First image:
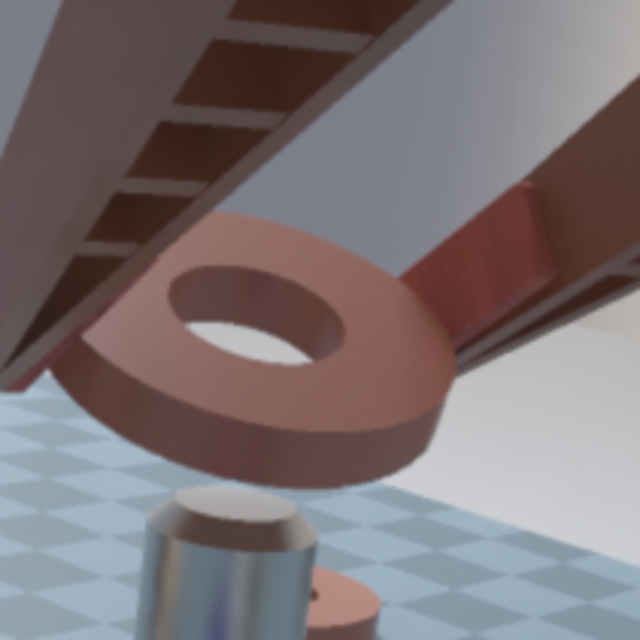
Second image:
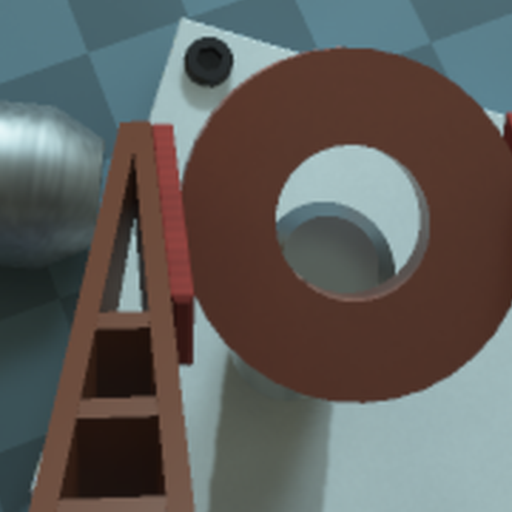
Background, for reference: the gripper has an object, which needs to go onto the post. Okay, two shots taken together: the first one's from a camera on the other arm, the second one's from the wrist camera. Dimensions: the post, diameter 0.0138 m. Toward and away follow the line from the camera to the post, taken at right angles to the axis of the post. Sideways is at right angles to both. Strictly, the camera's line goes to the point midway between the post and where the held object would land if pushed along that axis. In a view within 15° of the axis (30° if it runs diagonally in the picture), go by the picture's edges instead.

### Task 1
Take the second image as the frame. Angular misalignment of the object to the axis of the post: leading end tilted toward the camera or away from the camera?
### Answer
Away
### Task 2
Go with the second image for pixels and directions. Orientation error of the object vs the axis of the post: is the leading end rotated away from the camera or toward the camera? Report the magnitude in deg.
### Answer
18° away
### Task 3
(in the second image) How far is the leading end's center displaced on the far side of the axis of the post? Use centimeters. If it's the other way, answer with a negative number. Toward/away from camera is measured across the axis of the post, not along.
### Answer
0.2
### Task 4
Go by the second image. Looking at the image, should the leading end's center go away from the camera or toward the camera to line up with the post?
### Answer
Toward
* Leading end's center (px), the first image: (240,371)
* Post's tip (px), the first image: (235,502)
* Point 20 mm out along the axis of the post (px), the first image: (265,255)
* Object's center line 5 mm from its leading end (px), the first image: (255,318)
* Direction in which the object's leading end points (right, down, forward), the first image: [-0.28, 0.79, 0.54]
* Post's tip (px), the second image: (330,263)
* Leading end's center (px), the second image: (345,217)
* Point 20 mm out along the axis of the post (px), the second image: (360,211)
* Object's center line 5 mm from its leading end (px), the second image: (352,222)
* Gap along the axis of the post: 1.0 cm
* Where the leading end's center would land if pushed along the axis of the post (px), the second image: (330,243)
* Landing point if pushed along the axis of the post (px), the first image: (225,495)
